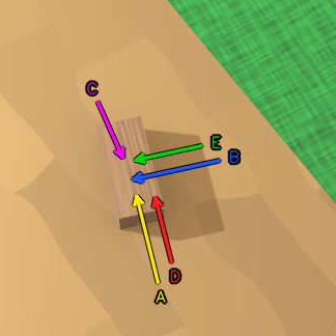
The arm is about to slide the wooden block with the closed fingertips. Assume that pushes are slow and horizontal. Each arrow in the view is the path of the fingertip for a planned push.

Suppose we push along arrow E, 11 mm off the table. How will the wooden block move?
It slides, and turns counterclockwise by about 35° (seen from above).
